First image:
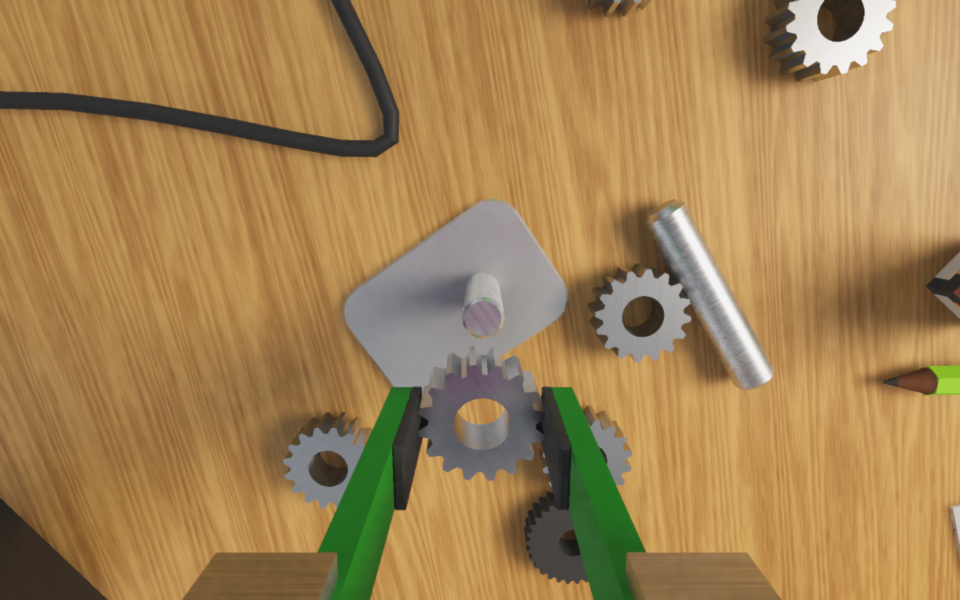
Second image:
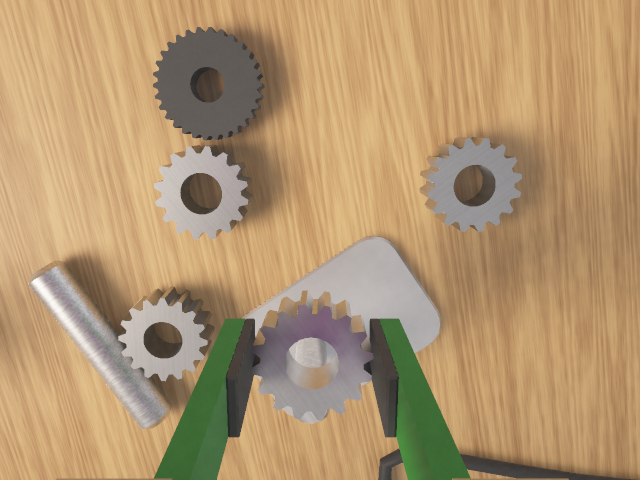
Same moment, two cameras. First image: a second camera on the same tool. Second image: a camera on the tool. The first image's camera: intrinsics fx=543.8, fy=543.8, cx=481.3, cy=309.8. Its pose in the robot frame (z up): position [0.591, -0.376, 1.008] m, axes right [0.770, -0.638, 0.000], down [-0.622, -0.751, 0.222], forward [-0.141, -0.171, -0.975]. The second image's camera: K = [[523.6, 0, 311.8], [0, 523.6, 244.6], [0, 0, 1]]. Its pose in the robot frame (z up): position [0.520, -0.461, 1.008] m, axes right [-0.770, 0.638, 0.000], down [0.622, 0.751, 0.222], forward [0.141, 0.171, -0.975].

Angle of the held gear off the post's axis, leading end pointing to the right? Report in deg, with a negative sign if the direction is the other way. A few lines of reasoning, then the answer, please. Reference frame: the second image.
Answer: Leading end at (313, 344)
10 mm back along its center line: (312, 358)
If it were straight, that would be at (313, 360)
The difference has a component of 1.1 px to the left
At about 4.0 px/mm, that's 1.1 / 4.0 = 0.3 mm
Its back end leans asin(0.3 / 10) = 2° that way, so its leading end points to the right
Answer: 2

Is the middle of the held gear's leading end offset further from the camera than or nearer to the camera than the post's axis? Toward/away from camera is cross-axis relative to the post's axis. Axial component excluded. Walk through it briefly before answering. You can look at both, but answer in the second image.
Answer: The second image: leading end at (313, 344), post at (310, 408)
The first image: leading end at (480, 401), post at (483, 318)
Let g be the gap along the axis, d the offset away from the second image's camera, and s the offset to the right in the second image
s ≈ 0.6 mm
In the second image it looks -16.4 mm out along the axis: 0.5 g + 0.86 d = -16.4
In the first image it looks 21.1 mm out along the axis: 0.24 g - 0.97 d - 0.01 s = 21.1
Solving: g = 3.2 mm, d = -21.0 mm
Answer: Nearer

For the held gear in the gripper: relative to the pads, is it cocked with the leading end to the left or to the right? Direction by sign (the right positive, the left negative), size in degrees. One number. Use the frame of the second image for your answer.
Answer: 2
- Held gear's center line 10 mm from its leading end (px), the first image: (481, 418)
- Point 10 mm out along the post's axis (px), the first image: (483, 328)
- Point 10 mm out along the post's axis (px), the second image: (310, 428)
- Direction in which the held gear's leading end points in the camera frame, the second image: [0.03, -0.18, 0.98]
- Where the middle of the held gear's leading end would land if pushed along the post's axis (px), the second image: (313, 339)
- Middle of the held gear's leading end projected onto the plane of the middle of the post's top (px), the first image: (480, 396)

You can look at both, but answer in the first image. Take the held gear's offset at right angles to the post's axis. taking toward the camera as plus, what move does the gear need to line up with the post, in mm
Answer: +20.9 mm

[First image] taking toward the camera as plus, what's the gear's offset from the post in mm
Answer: -20.9 mm
